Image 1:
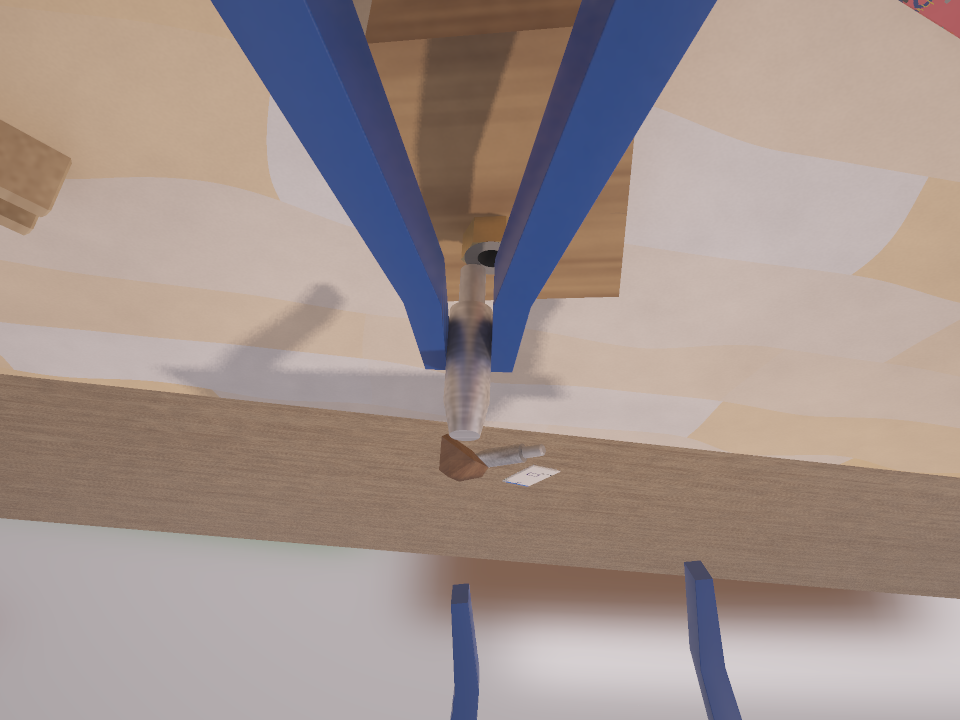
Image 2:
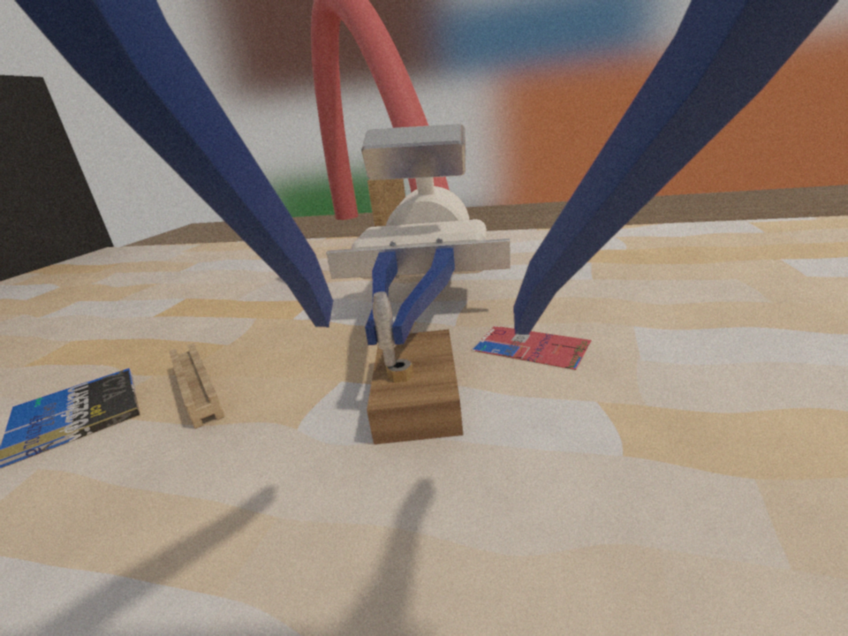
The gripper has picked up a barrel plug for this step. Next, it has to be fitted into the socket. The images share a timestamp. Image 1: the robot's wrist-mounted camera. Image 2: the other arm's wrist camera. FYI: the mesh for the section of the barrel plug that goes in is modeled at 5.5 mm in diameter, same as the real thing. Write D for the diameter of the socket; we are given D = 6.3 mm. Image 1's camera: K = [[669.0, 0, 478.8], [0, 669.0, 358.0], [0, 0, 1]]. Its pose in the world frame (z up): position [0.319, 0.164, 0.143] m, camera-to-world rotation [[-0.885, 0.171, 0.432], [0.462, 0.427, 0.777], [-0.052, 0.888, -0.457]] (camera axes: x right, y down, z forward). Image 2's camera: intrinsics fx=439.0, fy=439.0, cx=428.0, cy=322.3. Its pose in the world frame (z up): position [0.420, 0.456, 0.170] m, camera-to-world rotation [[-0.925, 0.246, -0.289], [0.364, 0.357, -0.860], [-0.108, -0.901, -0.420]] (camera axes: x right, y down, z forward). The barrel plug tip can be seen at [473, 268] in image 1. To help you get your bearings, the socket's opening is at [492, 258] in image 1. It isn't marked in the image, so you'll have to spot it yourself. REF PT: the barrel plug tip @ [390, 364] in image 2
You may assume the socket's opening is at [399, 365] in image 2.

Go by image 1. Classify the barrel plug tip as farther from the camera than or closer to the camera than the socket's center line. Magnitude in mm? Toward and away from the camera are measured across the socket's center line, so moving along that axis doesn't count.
Farther, 2 mm
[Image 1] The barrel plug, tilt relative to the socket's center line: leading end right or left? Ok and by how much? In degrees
Left, 1°
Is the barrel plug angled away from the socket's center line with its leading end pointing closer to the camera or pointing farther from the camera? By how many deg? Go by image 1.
0°
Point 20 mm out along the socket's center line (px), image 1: [487, 340]
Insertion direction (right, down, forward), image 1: [0.05, -0.89, 0.46]
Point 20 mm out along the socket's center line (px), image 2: [393, 329]
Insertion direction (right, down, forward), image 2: [0.11, 0.90, 0.42]
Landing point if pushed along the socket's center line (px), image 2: [391, 367]
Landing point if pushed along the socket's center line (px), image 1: [473, 262]
